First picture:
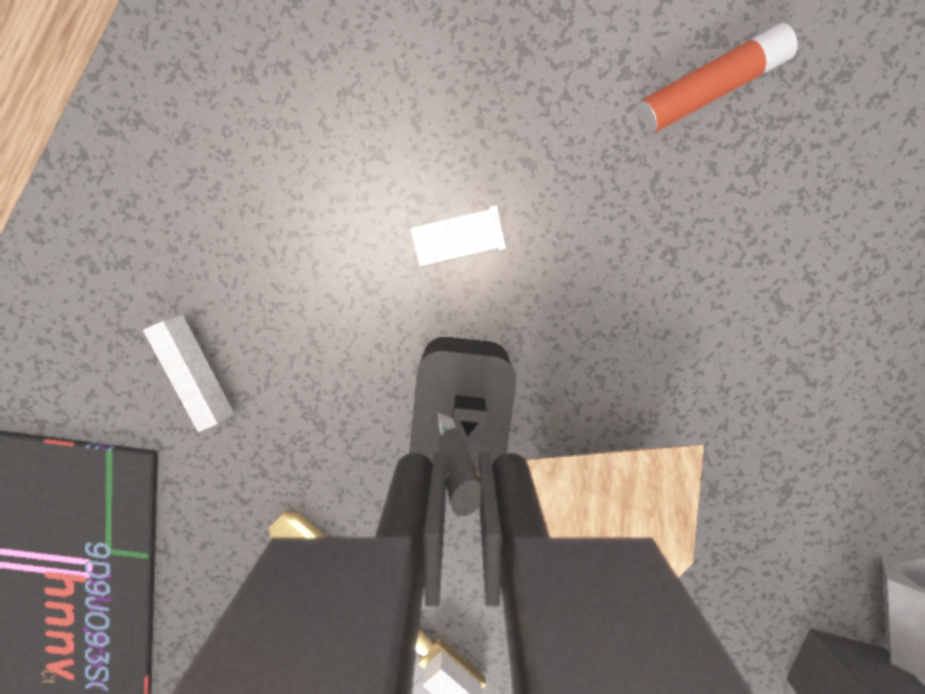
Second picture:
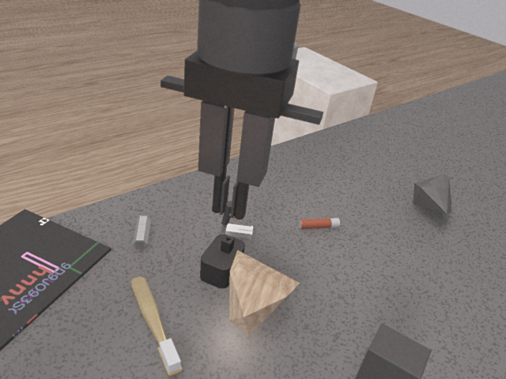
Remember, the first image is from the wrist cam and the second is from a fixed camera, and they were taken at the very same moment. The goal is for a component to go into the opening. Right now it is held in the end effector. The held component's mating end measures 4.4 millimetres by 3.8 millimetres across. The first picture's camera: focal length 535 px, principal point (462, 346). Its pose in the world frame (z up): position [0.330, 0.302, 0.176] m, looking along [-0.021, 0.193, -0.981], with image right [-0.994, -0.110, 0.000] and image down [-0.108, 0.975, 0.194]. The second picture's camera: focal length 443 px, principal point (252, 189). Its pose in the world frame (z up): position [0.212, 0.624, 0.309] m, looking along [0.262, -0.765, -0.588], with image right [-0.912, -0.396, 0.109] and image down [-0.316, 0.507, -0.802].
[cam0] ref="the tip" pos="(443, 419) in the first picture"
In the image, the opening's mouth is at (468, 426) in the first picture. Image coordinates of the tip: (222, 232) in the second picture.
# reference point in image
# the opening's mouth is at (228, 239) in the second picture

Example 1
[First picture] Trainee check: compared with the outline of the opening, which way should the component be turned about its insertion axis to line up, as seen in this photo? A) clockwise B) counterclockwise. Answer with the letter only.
B
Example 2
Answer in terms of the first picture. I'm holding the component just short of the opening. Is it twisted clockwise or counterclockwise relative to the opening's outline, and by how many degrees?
Clockwise, 19 degrees.
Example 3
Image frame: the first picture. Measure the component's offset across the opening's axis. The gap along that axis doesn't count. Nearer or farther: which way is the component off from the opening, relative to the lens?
Nearer
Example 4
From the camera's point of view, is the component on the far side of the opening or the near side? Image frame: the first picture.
The near side
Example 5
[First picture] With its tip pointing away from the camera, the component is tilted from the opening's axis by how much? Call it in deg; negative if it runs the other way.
-5
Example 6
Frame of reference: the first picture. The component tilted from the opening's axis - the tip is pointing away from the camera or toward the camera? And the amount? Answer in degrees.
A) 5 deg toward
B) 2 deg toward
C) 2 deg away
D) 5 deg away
A
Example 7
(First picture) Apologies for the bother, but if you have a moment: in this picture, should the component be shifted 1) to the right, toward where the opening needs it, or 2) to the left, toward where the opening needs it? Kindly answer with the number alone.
1
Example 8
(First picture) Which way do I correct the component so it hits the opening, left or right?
right
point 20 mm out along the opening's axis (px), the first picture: (469, 455)
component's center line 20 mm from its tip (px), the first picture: (454, 455)
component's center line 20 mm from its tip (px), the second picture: (226, 217)
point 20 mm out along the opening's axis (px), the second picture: (229, 222)
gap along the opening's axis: 3.3 mm
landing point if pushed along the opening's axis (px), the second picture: (222, 234)
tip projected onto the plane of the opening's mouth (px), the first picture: (443, 415)
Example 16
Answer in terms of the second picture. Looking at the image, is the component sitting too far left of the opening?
Yes
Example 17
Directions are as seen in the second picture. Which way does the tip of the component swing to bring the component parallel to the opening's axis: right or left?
right
